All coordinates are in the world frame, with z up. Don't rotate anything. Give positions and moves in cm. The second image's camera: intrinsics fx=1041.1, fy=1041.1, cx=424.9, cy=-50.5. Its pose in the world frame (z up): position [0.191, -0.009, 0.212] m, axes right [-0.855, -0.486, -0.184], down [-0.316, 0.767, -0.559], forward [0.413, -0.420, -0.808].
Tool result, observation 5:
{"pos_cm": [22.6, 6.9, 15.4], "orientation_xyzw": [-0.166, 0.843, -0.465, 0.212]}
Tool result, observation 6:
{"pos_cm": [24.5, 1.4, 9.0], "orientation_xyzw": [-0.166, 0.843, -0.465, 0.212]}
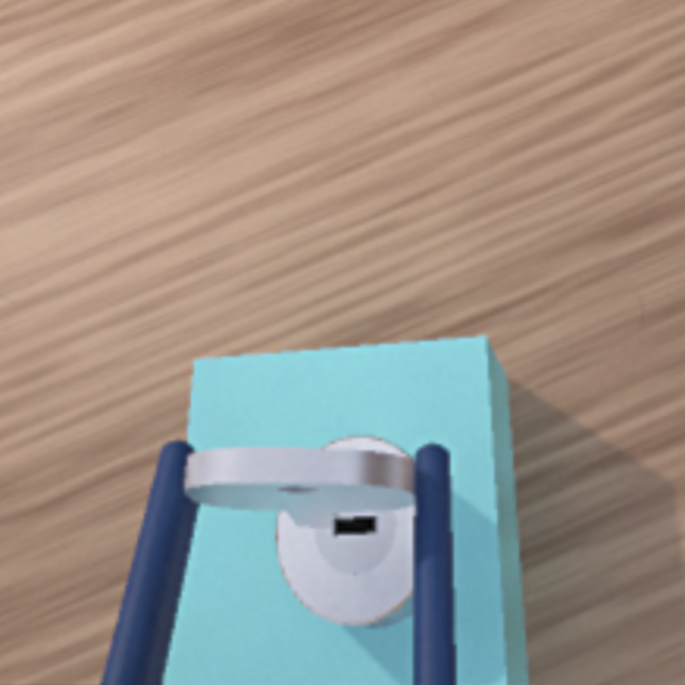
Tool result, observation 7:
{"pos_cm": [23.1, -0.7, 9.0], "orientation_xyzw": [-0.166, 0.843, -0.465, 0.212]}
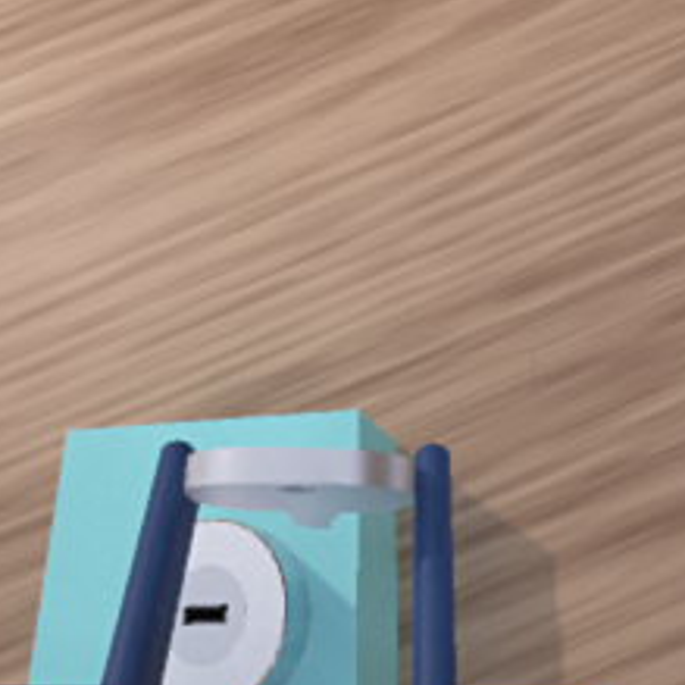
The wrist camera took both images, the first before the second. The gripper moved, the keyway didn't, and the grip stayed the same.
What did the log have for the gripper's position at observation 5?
[22.6, 6.9, 15.4]
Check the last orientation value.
[-0.166, 0.843, -0.465, 0.212]
